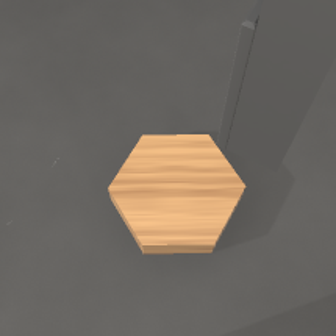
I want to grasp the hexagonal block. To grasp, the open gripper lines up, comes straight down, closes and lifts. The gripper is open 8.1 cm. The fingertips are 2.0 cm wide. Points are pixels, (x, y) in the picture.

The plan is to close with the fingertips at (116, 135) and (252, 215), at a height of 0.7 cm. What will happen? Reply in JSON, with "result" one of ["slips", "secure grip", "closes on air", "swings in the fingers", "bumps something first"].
{"result": "secure grip"}
